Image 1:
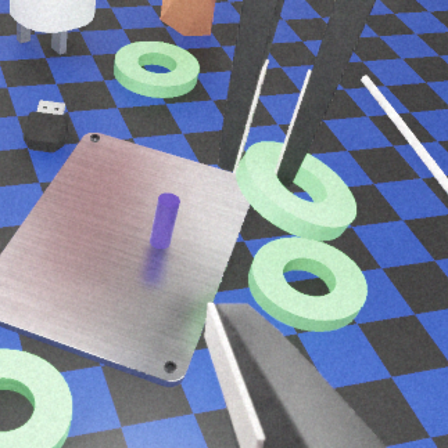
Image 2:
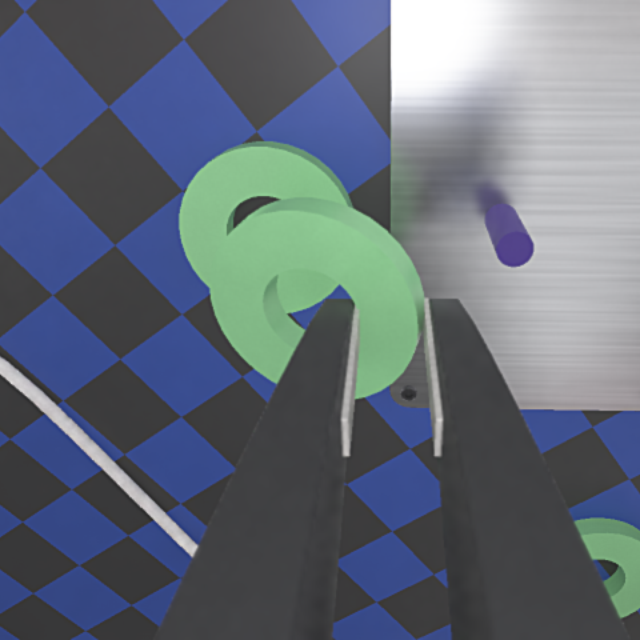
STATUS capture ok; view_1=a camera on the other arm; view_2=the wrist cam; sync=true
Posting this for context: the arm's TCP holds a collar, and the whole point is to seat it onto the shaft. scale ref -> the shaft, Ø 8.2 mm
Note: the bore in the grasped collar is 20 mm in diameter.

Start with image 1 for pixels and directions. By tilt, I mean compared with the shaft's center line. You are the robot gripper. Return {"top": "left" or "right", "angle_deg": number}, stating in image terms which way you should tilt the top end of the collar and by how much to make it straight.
{"top": "left", "angle_deg": 14}
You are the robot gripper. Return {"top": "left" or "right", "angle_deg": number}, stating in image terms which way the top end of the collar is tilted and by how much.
{"top": "right", "angle_deg": 14}
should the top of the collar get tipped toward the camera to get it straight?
yes
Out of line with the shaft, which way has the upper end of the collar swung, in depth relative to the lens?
Away from the lens
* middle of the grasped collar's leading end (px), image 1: [290, 197]
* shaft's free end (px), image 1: [169, 200]
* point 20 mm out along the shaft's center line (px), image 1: [179, 155]
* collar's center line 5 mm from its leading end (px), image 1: [298, 186]
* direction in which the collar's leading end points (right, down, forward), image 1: [-0.34, 0.61, 0.72]
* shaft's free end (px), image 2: [515, 249]
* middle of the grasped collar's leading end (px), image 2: [322, 297]
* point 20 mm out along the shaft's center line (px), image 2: [532, 286]
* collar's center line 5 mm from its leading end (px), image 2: [313, 309]
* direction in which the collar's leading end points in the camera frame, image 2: [0.26, -0.53, 0.81]
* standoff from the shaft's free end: 1.20 cm
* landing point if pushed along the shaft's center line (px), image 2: [328, 274]
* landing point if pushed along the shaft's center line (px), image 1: [280, 222]
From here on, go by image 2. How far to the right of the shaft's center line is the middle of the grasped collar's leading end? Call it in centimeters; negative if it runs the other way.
-4.09
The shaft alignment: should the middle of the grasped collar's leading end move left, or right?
right
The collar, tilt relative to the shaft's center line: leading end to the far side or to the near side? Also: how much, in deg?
near side, 5°
